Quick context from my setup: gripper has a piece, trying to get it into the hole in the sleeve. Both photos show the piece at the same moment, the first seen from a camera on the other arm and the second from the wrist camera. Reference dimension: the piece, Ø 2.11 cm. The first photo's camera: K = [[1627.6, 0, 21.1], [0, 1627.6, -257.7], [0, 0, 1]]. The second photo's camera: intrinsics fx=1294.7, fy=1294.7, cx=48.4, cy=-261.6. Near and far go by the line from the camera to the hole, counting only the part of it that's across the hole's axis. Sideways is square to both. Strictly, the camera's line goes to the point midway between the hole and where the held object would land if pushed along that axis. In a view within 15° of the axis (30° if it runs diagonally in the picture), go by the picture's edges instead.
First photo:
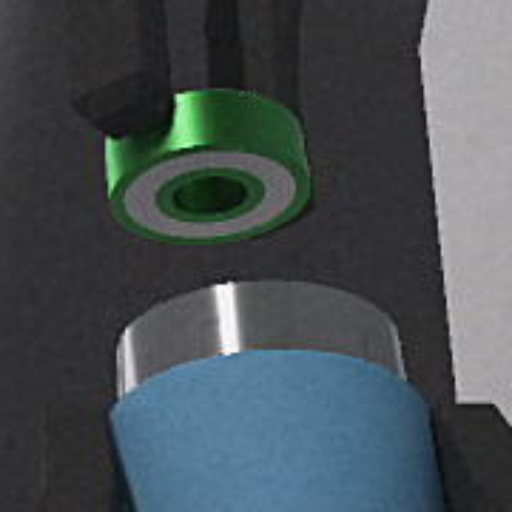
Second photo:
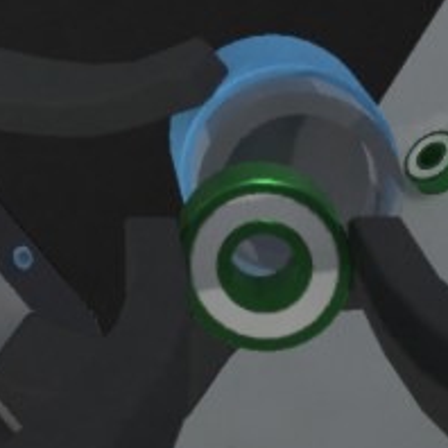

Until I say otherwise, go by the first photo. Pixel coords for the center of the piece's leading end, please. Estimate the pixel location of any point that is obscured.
(209, 196)
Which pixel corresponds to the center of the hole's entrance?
(256, 351)
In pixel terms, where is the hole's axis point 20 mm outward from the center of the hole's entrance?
(237, 178)
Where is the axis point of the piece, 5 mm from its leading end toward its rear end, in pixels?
(204, 153)
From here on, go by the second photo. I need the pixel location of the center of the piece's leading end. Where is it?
(259, 244)
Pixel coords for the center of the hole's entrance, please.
(300, 194)
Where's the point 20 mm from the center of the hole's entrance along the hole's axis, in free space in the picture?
(331, 257)
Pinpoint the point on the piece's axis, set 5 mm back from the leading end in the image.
(263, 261)
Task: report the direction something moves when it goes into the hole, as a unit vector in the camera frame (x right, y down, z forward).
[0.01, -0.03, 1.00]
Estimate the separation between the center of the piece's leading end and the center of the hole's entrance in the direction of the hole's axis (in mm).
14 mm
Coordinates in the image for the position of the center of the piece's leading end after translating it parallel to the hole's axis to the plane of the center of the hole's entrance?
(243, 201)
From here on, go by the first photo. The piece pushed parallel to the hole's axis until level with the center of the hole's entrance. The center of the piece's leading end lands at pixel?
(221, 319)
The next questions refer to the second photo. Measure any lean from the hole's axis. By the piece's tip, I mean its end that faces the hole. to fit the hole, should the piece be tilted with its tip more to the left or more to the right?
left
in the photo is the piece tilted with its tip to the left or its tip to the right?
right
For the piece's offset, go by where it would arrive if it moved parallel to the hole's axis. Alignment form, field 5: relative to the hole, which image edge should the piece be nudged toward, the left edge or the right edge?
Right edge
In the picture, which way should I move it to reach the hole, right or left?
right
